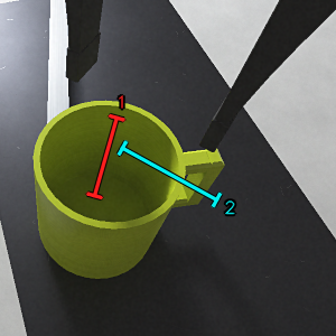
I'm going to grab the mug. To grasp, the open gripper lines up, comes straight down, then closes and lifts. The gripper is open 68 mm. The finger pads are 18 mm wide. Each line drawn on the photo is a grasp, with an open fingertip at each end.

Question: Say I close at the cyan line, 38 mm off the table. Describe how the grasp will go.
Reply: A finger hits the mug on the way in.
